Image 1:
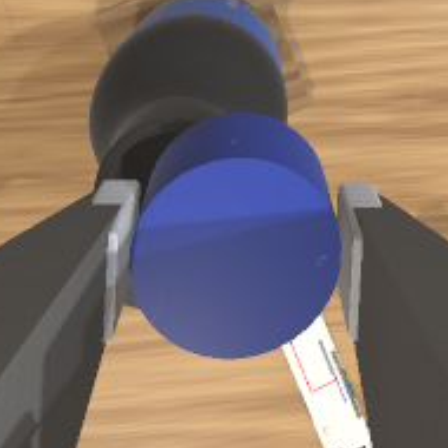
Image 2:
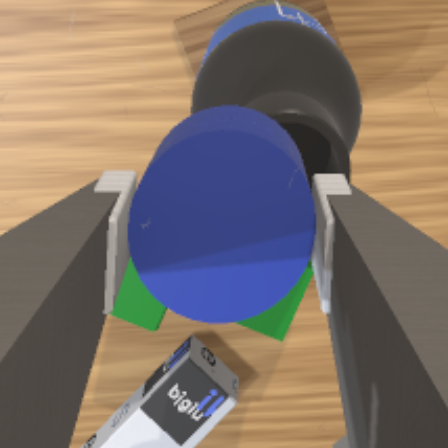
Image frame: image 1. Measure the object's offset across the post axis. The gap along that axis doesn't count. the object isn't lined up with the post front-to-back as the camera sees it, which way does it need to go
back, away from the camera

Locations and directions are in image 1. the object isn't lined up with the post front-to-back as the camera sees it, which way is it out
forward, toward the camera

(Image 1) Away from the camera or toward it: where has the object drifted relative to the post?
Toward it

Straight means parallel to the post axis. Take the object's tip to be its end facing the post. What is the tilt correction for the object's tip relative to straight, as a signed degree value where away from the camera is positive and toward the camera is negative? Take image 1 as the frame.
+4°

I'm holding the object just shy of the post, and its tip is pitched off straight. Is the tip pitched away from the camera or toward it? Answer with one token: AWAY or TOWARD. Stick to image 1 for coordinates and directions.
TOWARD

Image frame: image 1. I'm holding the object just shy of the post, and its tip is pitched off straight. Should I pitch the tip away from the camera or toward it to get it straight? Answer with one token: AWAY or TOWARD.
AWAY

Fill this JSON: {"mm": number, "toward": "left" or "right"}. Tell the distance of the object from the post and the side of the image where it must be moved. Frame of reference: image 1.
{"mm": 13, "toward": "left"}

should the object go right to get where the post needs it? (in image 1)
no

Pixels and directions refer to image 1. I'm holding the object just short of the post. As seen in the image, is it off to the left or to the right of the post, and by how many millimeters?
To the right, 13 mm
